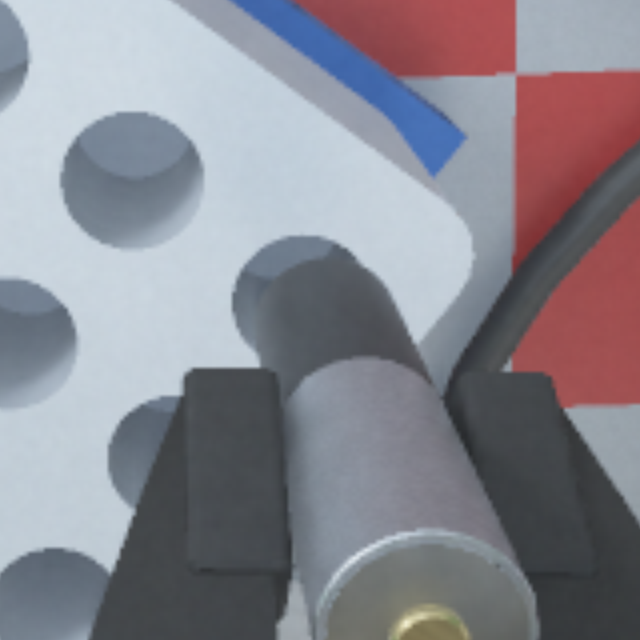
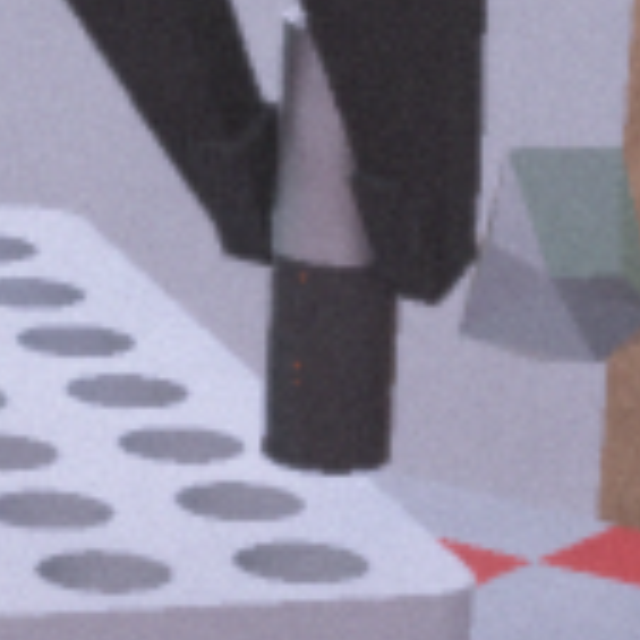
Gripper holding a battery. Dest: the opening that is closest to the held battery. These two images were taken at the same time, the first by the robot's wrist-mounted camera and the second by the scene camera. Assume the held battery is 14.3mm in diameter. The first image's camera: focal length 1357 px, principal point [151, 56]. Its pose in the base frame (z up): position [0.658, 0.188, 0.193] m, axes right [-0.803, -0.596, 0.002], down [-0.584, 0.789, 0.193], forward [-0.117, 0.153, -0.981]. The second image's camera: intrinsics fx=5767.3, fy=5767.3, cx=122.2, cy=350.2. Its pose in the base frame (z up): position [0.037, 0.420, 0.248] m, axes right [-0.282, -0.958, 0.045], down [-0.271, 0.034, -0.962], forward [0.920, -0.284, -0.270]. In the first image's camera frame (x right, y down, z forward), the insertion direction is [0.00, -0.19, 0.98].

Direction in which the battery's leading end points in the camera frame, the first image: [0.00, -0.20, 0.98]
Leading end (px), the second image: [325, 457]
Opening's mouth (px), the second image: [301, 562]
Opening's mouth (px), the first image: [302, 302]
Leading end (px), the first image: [325, 324]
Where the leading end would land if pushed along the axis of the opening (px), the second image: [320, 559]
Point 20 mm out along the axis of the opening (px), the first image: [326, 382]
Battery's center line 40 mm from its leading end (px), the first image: [398, 549]
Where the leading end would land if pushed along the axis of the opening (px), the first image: [311, 282]
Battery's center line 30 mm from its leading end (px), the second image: [339, 194]
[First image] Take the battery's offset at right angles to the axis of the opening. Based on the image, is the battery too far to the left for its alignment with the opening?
No
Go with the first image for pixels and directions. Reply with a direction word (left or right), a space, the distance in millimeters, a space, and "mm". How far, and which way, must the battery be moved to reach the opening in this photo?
left 1.6 mm
